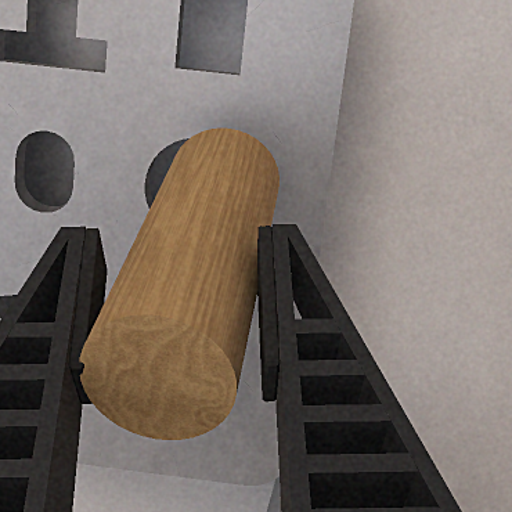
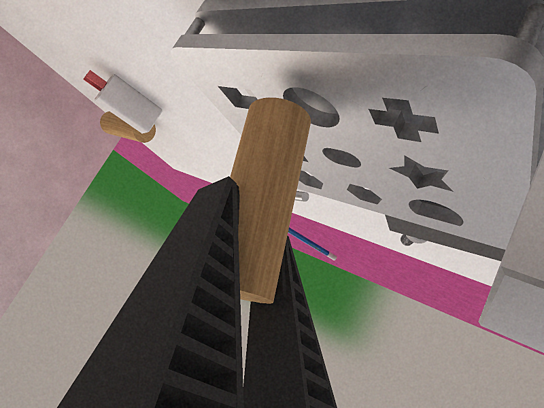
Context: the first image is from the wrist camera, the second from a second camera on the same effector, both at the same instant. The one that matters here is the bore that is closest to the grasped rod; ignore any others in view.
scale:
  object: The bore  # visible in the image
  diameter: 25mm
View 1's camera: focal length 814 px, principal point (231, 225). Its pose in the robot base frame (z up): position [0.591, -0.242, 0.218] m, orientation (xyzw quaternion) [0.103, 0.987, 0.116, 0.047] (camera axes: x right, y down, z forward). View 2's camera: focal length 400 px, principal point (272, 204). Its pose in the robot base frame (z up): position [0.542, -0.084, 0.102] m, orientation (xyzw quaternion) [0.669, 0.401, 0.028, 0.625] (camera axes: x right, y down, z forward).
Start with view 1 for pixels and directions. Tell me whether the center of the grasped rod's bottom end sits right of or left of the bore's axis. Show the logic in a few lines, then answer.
Tip at (225, 178), bore at (196, 189)
Gap along the axis ≈ 10.6 mm
Pushed straight in, it lands at (228, 170)
Its miss has a component of 32.6 px right
Scale that way ≈ 4.17 px/mm
Offset = 32.6 / 4.17 = 7.8 mm
Answer: Right

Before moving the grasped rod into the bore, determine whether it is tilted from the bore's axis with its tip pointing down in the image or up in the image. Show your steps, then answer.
Tip at (225, 178)
50 mm back along its center line: (181, 307)
If it were straight, that would be at (202, 233)
The difference has a component of 77.4 px down in the image
At about 5.66 px/mm, that's 77.4 / 5.66 = 13.7 mm
Its back end leans asin(13.7 / 50) = 16° that way, so its tip points up in the image
Answer: Up

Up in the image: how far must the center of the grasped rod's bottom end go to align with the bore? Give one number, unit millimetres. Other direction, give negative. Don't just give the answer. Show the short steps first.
Tip at (225, 178), bore at (196, 189)
Gap along the axis ≈ 10.6 mm
Pushed straight in, it lands at (228, 170)
Its miss has a component of 19.9 px up in the image
Scale that way ≈ 4.12 px/mm
Offset = 19.9 / 4.12 = 4.8 mm
Answer: -4.8

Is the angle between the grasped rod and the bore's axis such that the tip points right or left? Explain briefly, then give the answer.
Tip at (225, 178)
50 mm back along its center line: (181, 307)
If it were straight, that would be at (202, 233)
The difference has a component of 23.0 px left
At about 5.88 px/mm, that's 23.0 / 5.88 = 3.9 mm
Its back end leans asin(3.9 / 50) = 4° that way, so its tip points right
Answer: Right
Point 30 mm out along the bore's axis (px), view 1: (180, 218)
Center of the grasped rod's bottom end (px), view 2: (279, 117)
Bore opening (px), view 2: (310, 108)
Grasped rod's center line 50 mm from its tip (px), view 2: (250, 239)
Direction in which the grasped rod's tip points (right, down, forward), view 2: [0.21, -0.92, 0.34]
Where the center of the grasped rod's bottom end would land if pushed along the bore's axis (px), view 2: (292, 95)

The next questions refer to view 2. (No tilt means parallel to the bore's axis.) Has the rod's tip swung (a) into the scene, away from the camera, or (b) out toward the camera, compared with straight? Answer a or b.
a

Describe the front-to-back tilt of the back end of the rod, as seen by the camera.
Leaning toward the camera
